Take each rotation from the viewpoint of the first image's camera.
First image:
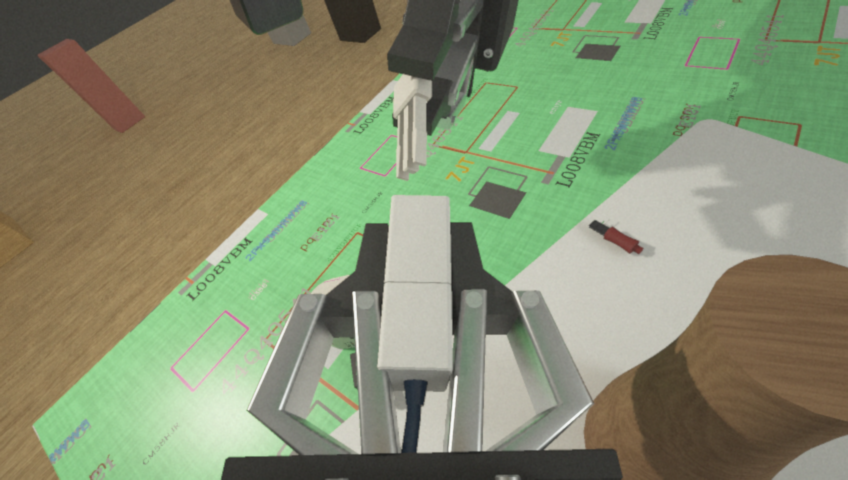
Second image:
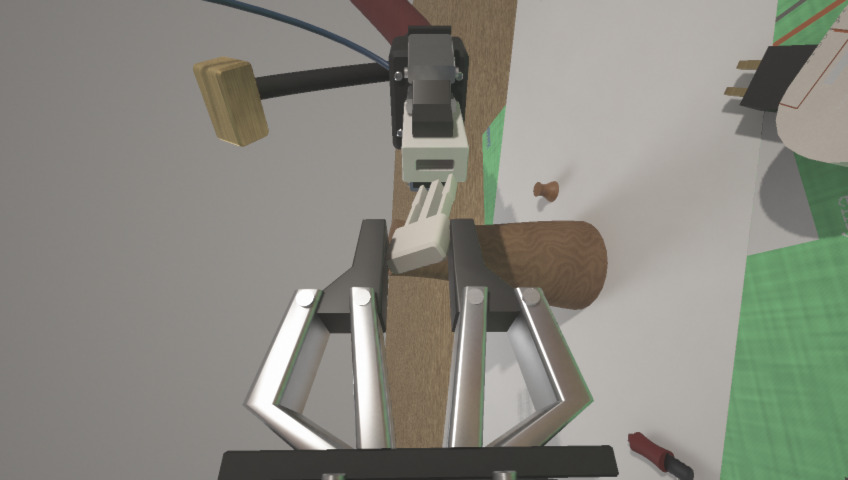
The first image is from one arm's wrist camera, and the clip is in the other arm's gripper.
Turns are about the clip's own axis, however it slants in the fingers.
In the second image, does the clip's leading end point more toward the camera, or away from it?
Away
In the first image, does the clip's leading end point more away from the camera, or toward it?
Toward
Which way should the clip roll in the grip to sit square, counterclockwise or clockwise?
Counterclockwise
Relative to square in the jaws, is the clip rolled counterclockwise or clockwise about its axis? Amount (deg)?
30° clockwise
